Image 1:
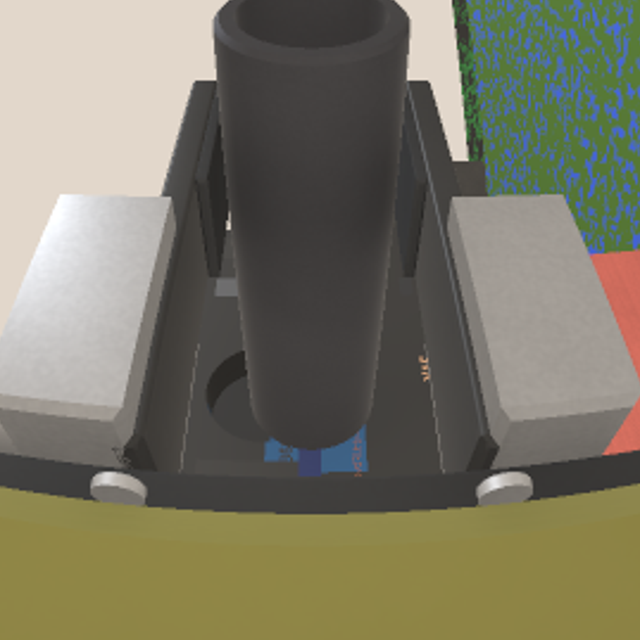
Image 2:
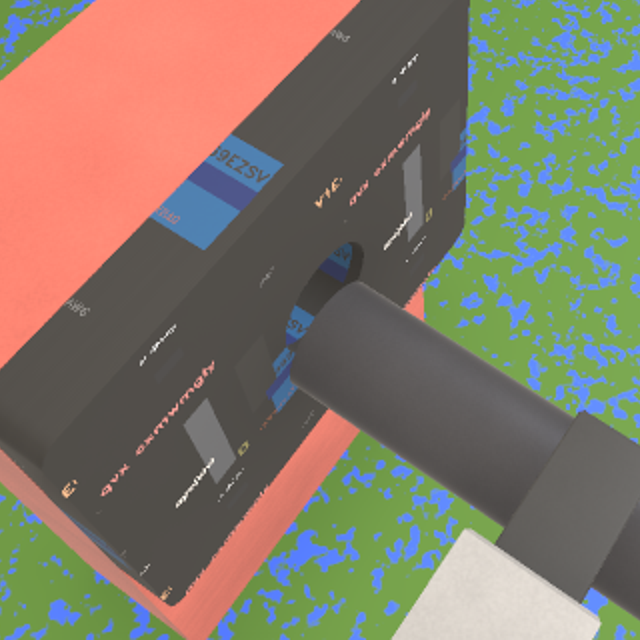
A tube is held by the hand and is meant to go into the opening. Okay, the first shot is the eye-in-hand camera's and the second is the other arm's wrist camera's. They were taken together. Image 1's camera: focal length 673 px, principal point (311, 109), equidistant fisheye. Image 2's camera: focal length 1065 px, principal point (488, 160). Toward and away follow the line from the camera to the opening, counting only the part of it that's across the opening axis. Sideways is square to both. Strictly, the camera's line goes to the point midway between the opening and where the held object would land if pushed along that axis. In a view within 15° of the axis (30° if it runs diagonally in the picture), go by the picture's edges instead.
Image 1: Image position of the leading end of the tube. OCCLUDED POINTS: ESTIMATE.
(311, 398)

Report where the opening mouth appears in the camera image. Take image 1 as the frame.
(265, 391)

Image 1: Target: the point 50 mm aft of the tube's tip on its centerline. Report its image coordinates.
(311, 250)

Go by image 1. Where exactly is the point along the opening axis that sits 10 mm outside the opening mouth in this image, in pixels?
(262, 367)

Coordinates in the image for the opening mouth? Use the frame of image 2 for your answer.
(326, 297)

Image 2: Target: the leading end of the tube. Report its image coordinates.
(328, 333)

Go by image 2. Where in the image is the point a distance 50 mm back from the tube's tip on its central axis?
(506, 450)

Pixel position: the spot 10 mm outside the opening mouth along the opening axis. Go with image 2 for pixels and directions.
(361, 318)

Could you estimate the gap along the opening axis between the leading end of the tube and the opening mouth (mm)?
1.9 mm

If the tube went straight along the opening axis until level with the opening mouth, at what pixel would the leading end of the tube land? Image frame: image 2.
(322, 329)

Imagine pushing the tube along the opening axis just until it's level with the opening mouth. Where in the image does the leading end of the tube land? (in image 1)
(311, 402)

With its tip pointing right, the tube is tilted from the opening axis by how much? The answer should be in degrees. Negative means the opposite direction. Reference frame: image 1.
-1

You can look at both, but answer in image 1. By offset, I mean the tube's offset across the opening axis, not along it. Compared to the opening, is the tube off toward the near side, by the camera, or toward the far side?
Toward the near side, 4.3 mm.

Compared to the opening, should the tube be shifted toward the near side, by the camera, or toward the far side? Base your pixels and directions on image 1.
Toward the far side, 4.3 mm.

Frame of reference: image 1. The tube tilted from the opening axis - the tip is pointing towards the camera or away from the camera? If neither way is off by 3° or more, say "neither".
neither
